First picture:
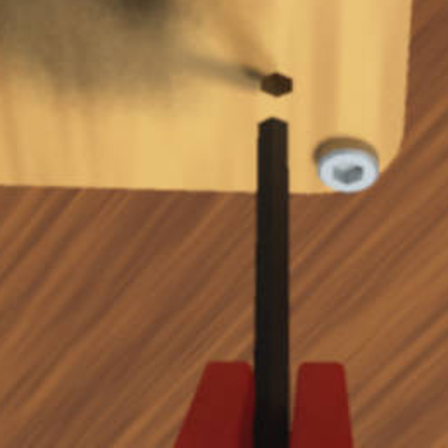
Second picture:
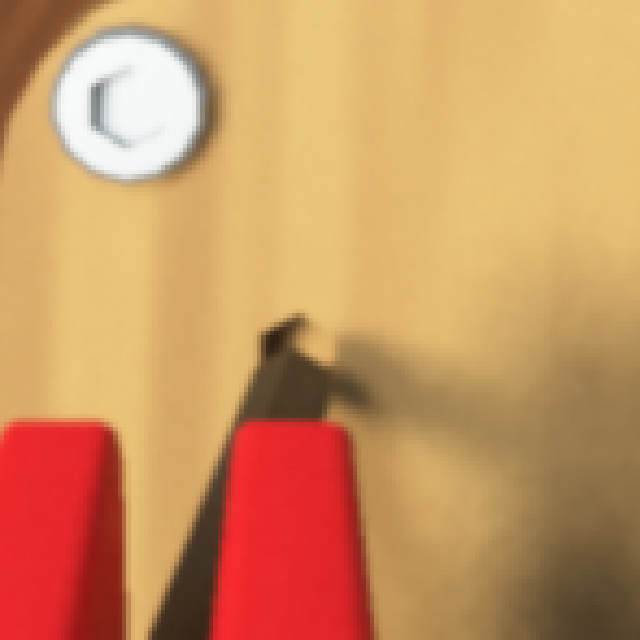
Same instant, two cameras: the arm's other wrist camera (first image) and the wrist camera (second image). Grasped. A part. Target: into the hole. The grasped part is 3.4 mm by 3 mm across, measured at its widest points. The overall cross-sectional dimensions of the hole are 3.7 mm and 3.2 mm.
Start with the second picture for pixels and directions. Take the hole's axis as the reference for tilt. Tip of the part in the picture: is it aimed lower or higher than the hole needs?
higher
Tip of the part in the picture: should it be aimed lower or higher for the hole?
lower
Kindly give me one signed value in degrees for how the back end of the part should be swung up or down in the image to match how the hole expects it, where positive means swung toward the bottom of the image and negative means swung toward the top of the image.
-3°
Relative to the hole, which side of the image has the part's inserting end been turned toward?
Right
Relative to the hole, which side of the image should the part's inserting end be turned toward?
Left
